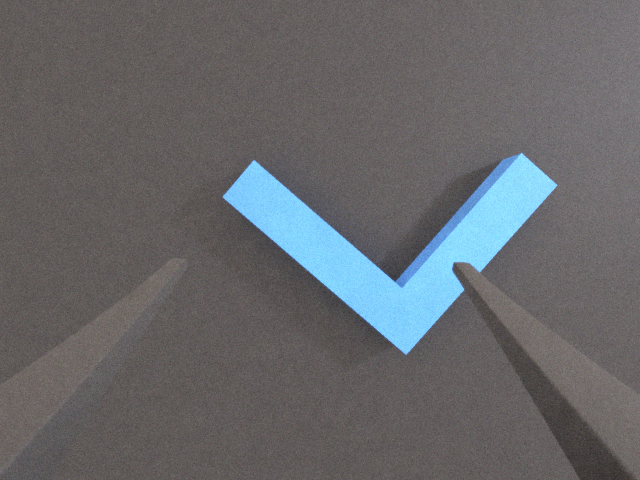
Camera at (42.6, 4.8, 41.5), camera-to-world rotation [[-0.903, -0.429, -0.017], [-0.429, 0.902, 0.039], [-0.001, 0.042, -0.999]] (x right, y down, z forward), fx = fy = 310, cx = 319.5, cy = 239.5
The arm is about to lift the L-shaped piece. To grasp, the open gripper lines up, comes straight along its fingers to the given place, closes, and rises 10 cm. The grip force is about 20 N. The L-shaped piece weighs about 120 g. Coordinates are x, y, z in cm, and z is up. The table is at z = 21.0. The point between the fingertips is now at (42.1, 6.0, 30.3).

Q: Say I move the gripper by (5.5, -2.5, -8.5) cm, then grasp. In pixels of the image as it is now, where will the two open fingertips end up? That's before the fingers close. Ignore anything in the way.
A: (181, 173) and (334, 175)

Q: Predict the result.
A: It slips out as the fingers close.
